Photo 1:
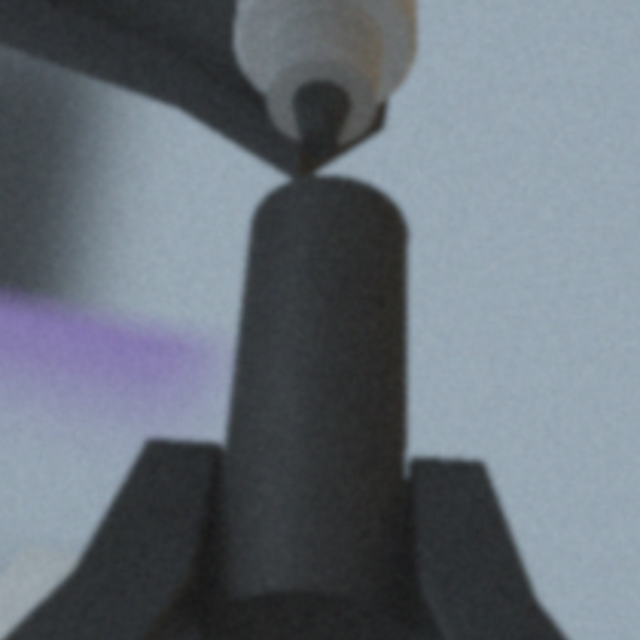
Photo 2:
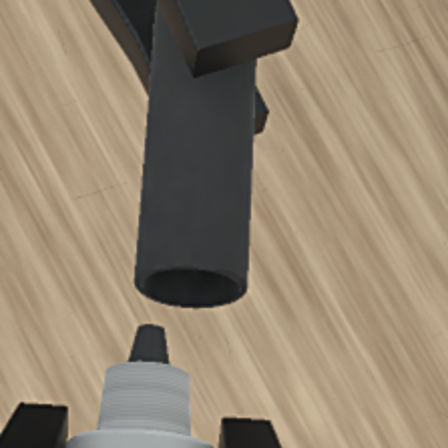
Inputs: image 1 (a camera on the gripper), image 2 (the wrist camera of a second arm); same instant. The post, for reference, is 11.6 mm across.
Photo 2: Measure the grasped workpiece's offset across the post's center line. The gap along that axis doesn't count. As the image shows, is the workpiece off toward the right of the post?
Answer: Yes
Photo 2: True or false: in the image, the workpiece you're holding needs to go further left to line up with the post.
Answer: True
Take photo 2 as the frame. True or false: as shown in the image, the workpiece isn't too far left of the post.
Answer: True
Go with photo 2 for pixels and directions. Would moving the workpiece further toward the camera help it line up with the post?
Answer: Yes
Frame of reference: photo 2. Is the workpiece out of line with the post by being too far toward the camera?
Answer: No
